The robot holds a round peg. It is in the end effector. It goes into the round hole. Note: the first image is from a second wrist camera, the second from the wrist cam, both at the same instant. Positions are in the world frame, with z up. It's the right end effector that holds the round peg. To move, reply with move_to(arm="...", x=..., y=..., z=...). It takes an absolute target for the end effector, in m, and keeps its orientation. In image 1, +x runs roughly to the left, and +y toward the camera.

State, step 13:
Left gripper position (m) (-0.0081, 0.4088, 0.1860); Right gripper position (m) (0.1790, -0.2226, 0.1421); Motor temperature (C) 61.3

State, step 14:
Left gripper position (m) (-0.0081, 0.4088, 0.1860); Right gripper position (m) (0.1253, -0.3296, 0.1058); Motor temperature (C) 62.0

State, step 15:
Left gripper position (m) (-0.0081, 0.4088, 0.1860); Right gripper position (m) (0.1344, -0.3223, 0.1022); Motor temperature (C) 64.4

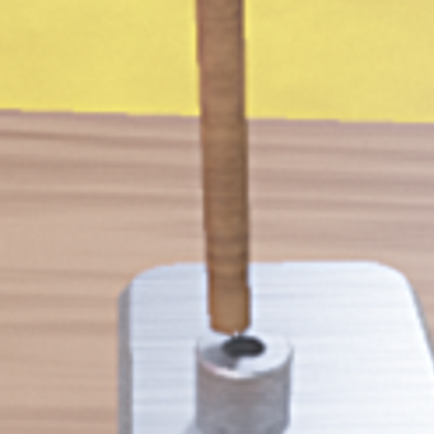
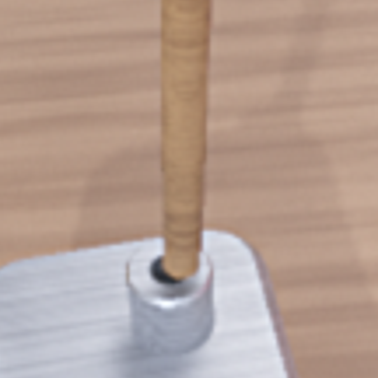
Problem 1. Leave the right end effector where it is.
move_to(arm="right", x=0.1344, y=-0.3223, z=0.1022)
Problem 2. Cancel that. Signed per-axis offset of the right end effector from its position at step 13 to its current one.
(-0.0446, -0.0997, -0.0399)
